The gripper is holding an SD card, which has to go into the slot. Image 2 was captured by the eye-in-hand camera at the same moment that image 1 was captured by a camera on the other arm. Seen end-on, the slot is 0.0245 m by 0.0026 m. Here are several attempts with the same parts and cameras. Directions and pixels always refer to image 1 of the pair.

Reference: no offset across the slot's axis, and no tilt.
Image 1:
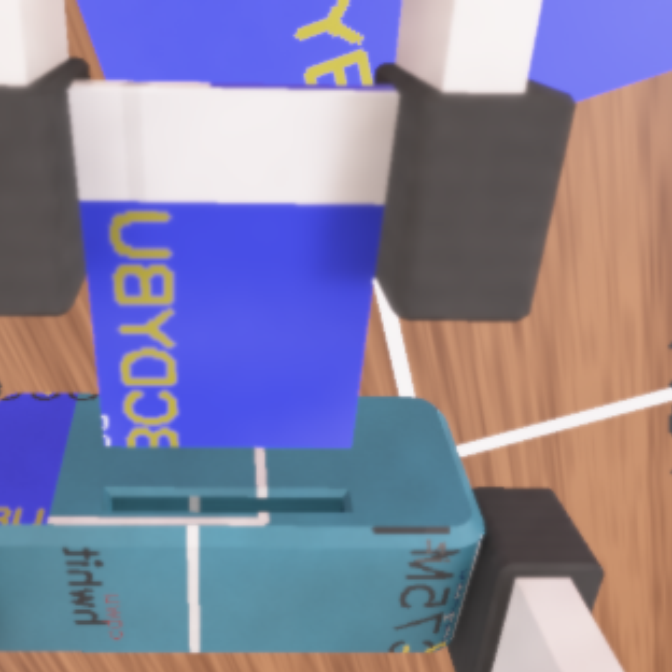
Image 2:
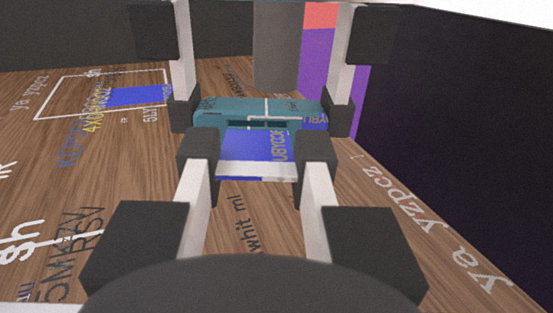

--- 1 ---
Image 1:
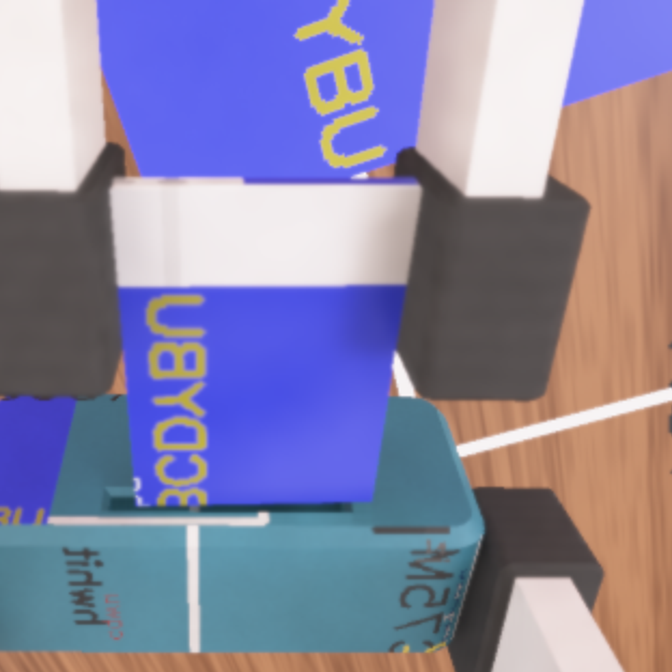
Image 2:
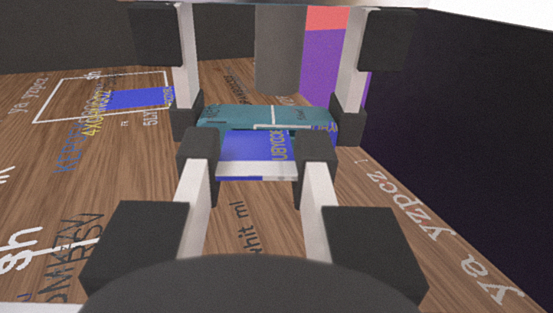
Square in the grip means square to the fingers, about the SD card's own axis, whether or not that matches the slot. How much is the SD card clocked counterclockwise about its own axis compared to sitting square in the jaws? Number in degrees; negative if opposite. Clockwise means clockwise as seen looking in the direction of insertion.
1.9
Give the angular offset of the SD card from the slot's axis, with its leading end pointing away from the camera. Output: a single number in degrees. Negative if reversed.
0.3
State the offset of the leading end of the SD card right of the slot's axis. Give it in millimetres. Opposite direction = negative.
2.8
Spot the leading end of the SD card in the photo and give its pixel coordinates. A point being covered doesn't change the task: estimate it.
(253, 498)
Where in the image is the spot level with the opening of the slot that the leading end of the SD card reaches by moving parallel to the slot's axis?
(253, 504)
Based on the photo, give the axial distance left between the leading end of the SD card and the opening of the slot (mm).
0.9 mm
